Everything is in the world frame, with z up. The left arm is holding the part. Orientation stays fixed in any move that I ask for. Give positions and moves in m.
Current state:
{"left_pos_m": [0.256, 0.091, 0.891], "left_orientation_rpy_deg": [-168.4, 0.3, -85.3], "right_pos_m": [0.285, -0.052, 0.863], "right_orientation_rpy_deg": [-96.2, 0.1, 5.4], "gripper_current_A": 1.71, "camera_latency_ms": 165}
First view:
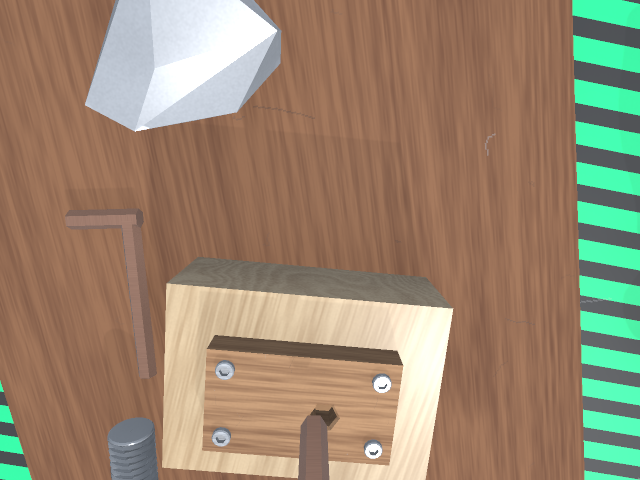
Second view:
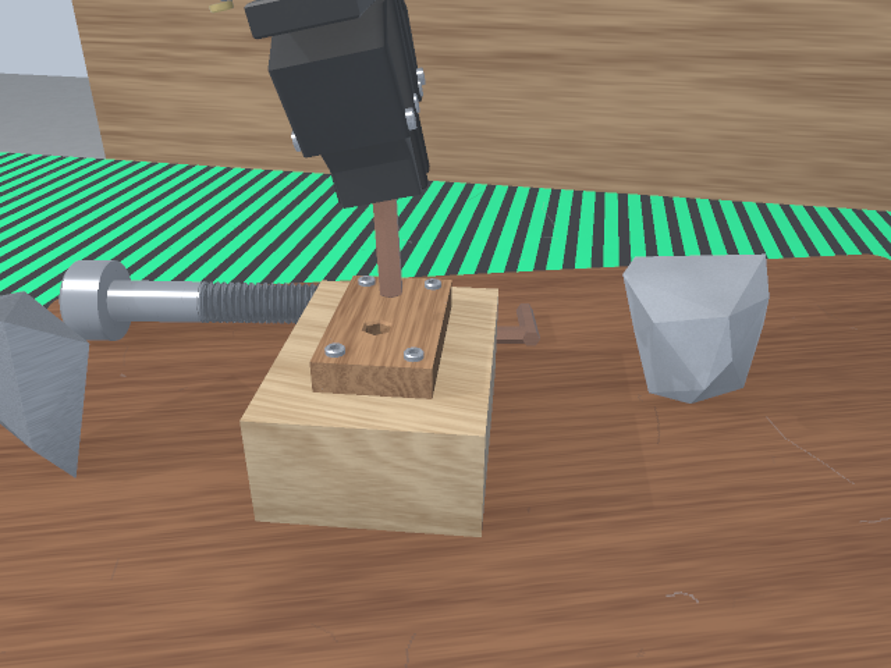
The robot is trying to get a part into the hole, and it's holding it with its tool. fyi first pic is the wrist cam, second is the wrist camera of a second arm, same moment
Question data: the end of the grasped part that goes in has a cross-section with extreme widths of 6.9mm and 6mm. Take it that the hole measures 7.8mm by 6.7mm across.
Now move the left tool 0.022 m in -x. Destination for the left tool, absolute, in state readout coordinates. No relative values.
[0.234, 0.091, 0.891]
